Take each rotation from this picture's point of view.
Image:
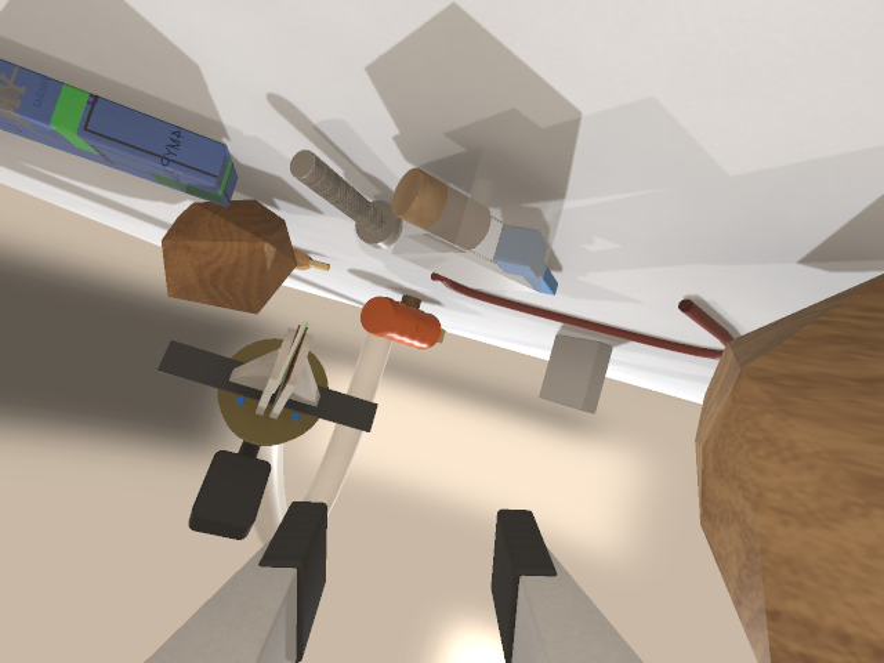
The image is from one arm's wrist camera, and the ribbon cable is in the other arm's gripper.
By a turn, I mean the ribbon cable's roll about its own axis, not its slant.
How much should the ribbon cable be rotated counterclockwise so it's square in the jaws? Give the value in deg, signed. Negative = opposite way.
4
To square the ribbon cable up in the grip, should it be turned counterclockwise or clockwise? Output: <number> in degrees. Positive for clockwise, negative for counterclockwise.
-4
